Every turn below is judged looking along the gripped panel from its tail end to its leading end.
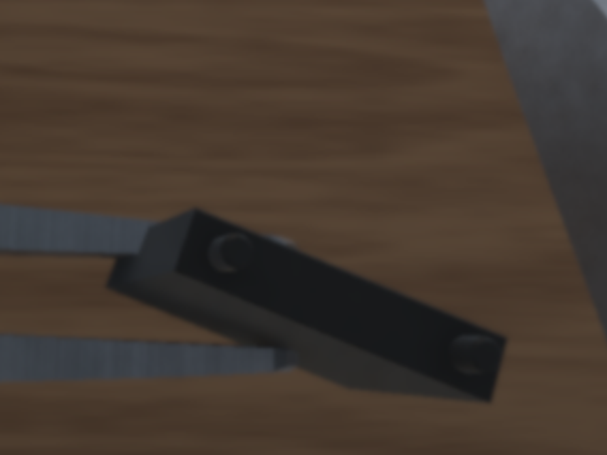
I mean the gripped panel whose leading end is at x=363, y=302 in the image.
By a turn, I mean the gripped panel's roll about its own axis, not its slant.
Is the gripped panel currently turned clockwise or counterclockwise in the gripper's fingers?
counterclockwise
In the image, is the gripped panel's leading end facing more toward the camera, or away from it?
toward
